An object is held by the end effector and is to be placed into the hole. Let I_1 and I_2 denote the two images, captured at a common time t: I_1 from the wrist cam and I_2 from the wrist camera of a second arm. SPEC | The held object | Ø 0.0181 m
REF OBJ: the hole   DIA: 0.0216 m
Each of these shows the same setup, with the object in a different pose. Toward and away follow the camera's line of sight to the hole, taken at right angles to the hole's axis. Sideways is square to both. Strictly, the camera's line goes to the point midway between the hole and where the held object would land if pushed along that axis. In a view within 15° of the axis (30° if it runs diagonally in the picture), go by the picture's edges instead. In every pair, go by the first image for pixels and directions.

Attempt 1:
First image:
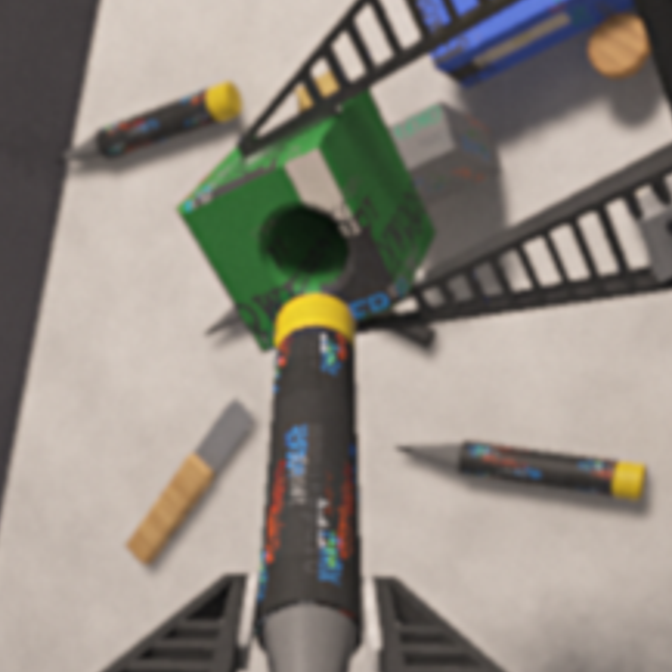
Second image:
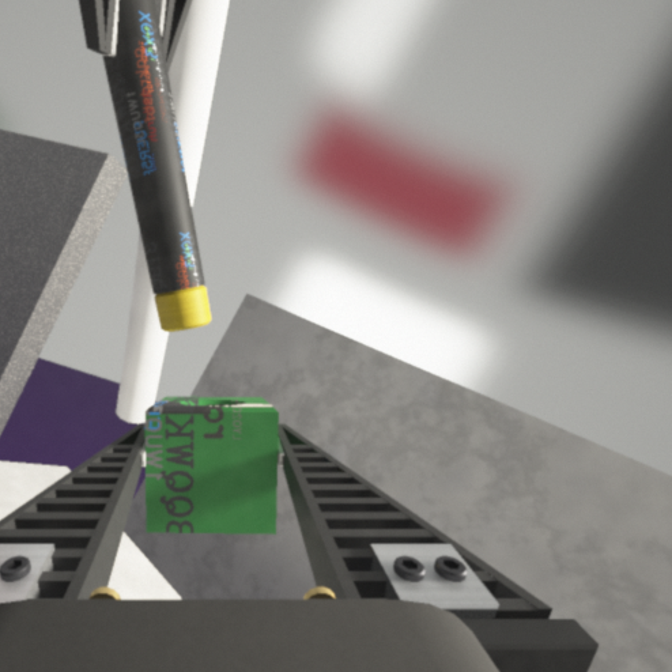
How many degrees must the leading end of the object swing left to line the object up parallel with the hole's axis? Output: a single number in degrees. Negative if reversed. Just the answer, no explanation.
-15
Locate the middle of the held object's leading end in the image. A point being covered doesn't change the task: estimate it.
(316, 326)

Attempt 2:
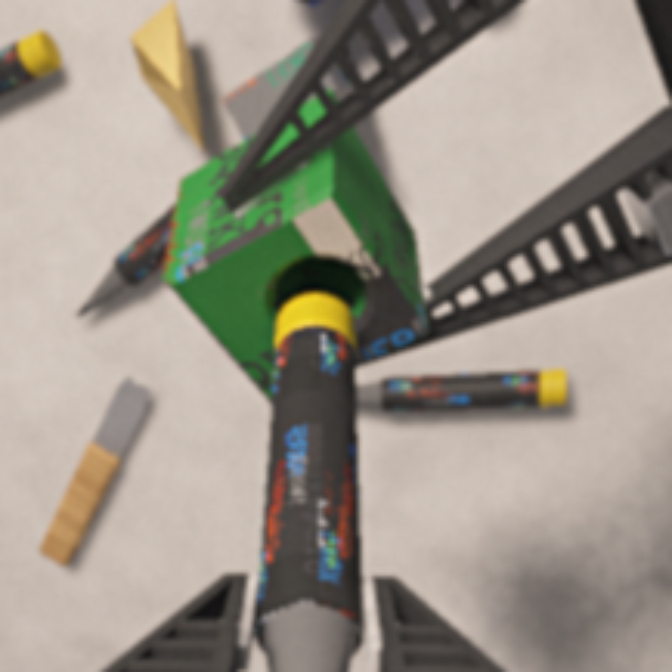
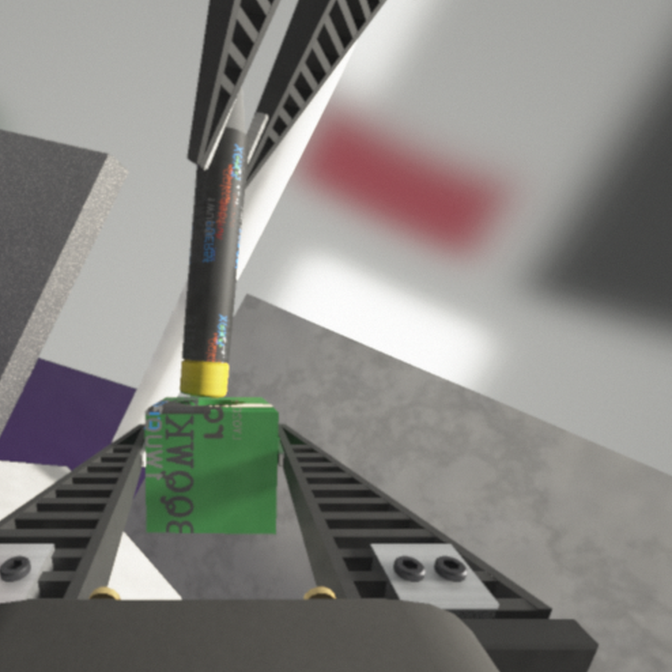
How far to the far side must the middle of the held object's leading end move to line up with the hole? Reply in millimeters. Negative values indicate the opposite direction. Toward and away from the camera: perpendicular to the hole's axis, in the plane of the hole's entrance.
-5.3
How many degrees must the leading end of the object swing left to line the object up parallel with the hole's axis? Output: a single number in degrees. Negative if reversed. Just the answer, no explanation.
1
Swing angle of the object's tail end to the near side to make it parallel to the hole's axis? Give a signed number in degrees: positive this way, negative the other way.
-5
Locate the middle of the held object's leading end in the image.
(316, 326)

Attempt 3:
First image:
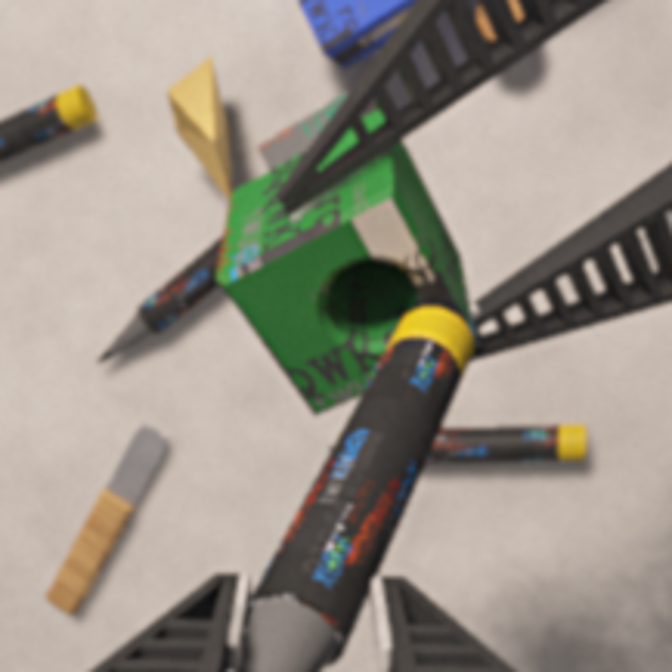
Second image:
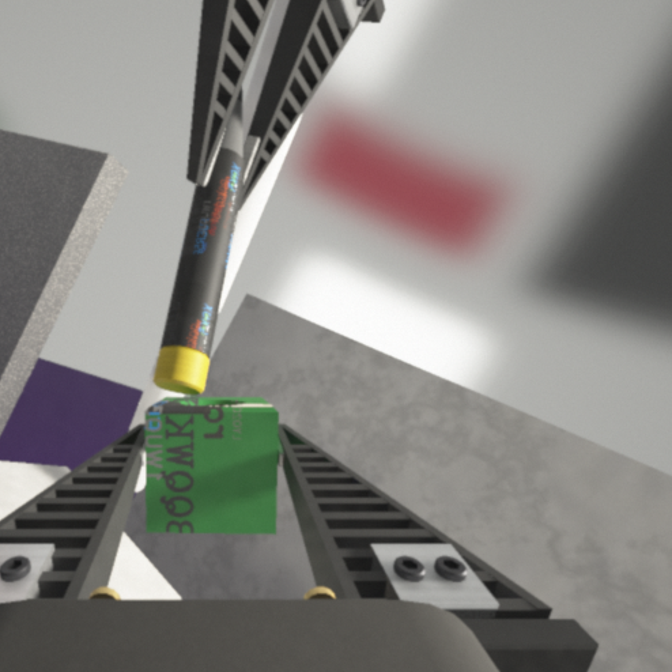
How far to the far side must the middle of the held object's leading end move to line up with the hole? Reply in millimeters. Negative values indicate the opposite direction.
-7.6
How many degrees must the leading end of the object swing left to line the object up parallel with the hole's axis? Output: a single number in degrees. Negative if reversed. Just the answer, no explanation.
19
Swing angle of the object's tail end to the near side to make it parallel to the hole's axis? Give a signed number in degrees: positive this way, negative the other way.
-3
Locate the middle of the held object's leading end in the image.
(436, 340)

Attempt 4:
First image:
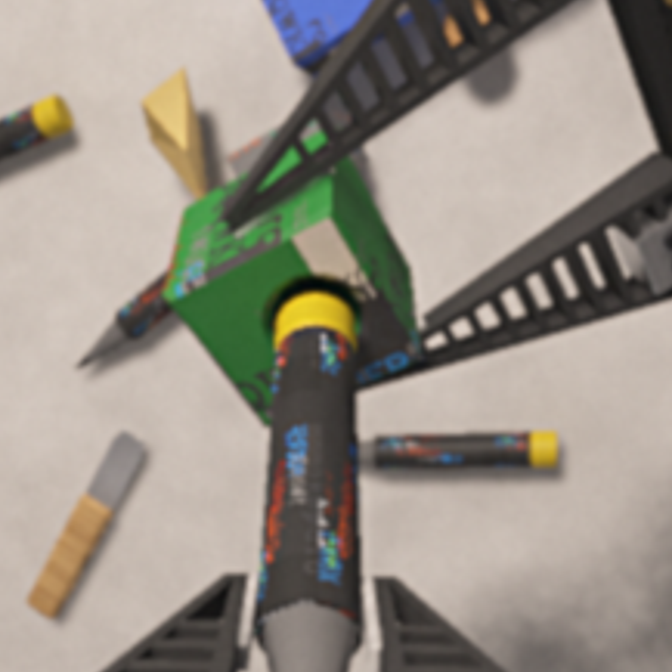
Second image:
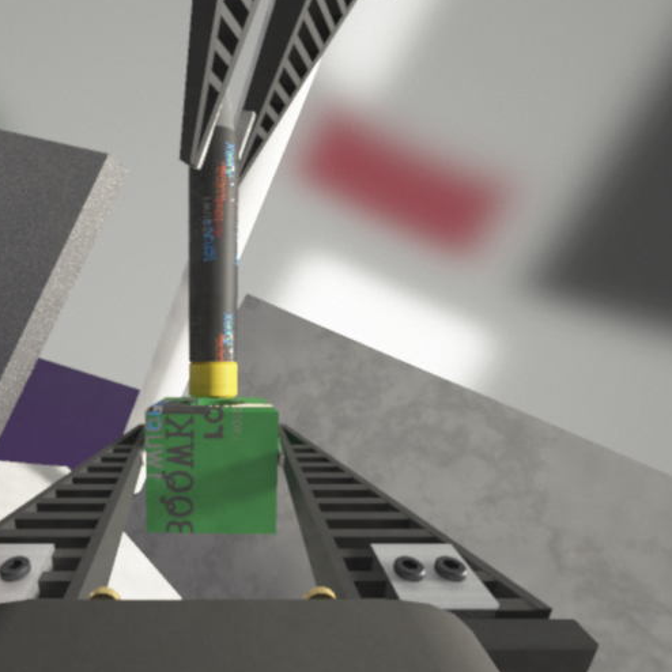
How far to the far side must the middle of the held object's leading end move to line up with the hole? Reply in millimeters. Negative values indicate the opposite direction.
0.0
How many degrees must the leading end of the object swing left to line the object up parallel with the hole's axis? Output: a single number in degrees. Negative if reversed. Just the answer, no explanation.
0
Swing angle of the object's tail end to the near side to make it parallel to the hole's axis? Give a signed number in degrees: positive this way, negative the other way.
0
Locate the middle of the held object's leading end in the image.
(316, 326)
